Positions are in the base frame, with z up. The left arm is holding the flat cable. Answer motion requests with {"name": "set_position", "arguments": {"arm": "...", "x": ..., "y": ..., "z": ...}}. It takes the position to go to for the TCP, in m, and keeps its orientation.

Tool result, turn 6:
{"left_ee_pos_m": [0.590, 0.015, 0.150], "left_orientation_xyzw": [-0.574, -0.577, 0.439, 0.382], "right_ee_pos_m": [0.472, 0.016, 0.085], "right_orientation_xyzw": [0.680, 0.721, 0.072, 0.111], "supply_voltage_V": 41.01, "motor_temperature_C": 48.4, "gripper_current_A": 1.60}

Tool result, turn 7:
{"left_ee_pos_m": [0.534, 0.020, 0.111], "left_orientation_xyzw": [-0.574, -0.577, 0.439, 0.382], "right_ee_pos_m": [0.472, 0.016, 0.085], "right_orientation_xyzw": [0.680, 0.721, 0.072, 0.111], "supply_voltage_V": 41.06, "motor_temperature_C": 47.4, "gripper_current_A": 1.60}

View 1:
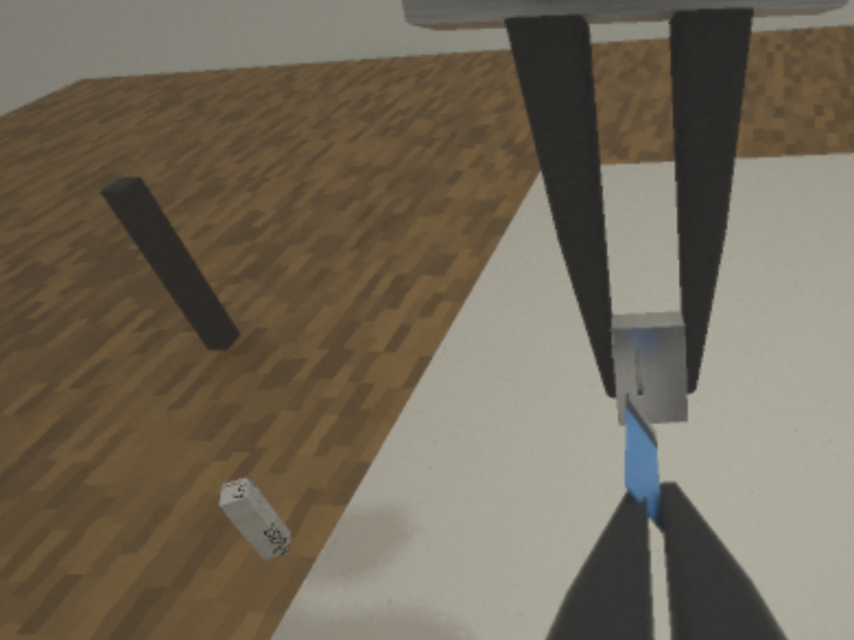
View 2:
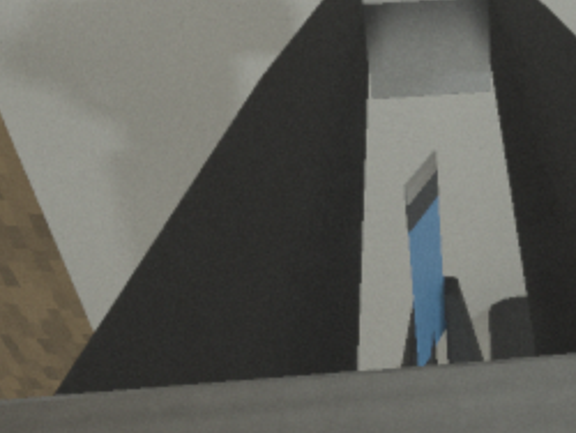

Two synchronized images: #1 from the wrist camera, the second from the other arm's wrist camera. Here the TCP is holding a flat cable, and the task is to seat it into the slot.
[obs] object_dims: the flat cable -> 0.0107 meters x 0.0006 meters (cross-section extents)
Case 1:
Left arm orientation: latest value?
[-0.574, -0.577, 0.439, 0.382]
